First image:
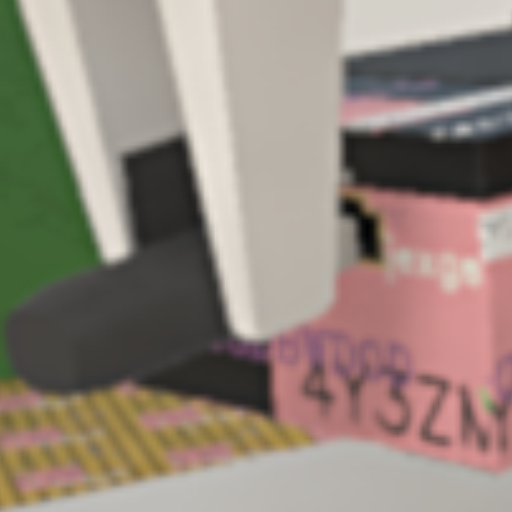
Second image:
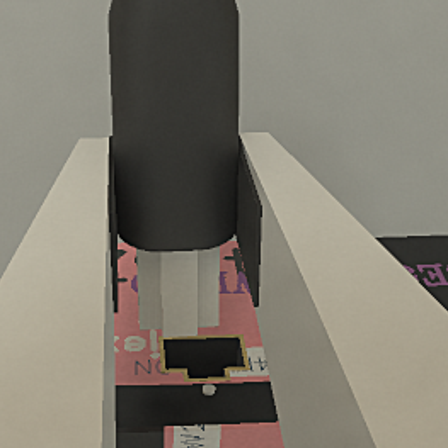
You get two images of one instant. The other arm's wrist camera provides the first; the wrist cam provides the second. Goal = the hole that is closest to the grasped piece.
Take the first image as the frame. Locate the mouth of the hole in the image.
[352, 235]

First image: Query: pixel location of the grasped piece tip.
[327, 237]

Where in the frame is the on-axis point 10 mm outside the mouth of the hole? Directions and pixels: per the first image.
[302, 247]

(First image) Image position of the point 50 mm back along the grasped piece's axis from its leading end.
[53, 347]

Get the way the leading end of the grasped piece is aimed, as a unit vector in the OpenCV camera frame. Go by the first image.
[0.63, -0.28, 0.72]

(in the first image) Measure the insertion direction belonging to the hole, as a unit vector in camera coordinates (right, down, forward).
[0.67, -0.19, 0.72]

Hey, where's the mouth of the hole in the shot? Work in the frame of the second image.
[203, 353]

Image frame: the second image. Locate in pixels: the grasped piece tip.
[177, 317]

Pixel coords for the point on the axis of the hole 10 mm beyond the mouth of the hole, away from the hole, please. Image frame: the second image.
[206, 303]

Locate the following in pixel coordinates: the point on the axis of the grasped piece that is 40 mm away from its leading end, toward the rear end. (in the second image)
[174, 61]

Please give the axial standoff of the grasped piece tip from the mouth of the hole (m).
0.009 m

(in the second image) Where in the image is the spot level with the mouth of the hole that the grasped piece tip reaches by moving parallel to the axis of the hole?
[175, 361]

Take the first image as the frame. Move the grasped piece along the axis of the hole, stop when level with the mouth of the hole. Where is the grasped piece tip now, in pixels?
[372, 225]

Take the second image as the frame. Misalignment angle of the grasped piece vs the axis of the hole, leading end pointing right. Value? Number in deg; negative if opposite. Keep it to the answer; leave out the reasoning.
3

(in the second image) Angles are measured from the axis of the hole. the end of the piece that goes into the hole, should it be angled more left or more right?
left

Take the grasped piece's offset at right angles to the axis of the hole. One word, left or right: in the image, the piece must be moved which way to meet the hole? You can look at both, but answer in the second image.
right

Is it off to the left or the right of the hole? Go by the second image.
left

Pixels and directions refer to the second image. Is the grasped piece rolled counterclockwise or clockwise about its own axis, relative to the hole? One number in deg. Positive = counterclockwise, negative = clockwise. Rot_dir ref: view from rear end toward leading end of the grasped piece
-1

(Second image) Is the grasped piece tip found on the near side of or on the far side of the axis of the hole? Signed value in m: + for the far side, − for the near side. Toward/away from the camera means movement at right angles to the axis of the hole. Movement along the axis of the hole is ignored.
-0.002

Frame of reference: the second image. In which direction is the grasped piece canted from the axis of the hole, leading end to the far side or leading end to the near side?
Near side

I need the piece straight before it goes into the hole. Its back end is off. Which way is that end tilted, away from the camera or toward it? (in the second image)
Away from the camera.
